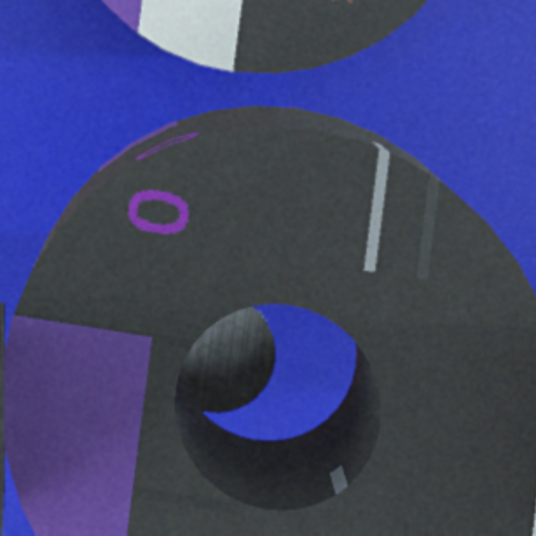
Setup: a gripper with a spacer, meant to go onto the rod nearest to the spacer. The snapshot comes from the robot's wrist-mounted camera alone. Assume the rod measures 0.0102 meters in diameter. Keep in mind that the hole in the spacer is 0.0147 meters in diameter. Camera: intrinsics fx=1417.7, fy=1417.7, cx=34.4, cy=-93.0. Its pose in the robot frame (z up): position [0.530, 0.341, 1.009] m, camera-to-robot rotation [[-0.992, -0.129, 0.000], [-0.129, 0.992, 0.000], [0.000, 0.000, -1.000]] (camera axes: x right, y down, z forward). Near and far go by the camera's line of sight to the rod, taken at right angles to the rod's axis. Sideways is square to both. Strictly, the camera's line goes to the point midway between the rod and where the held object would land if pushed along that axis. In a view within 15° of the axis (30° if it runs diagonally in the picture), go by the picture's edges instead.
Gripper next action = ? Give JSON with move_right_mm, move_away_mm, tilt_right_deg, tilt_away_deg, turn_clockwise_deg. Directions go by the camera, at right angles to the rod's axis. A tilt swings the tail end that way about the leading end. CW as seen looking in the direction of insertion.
{"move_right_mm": -3.9, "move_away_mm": 0.4, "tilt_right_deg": 5, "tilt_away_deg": 4, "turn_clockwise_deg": 0}
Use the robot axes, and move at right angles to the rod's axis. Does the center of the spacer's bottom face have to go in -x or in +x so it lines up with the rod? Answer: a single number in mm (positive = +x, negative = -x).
3.1
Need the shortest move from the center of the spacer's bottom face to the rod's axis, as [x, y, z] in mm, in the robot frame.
[3.1, 2.4, 0.0]
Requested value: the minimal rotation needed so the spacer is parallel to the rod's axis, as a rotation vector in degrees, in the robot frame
[-1, -6, 0]
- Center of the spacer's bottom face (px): [265, 349]
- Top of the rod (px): [216, 354]
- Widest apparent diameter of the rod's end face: 118 px
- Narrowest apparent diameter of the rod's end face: 117 px
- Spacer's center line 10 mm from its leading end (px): [272, 386]
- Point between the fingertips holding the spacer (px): [271, 397]
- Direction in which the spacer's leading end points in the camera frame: [0.10, 0.03, 0.99]
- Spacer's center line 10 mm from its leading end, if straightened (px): [286, 391]
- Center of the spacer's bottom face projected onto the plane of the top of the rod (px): [255, 331]
